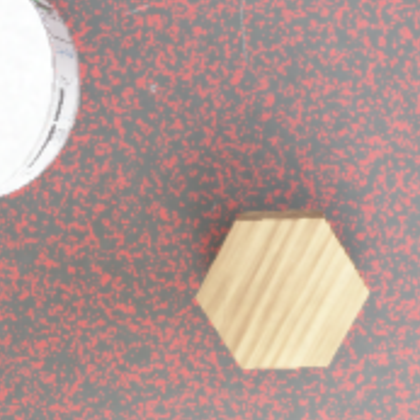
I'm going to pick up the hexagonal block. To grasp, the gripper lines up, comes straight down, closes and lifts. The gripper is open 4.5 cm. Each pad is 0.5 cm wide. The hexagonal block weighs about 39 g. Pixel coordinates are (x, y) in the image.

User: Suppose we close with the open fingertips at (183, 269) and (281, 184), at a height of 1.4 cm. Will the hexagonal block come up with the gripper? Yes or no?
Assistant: No
